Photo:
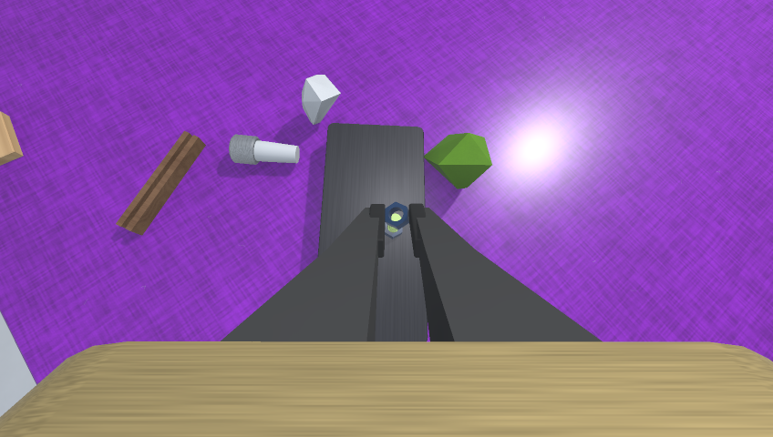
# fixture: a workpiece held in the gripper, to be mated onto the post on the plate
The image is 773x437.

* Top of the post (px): (395, 219)
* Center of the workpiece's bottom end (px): (398, 217)
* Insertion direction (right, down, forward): [-0.06, 0.29, 0.95]
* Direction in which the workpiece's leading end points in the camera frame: [0.23, 0.30, 0.93]
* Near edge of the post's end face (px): (393, 224)
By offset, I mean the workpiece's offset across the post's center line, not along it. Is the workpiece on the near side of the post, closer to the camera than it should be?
Yes
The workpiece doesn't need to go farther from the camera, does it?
Yes, it does.
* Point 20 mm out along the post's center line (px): (399, 205)
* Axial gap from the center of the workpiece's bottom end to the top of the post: 17 mm
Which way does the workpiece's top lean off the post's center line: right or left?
Left
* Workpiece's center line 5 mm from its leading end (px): (395, 214)
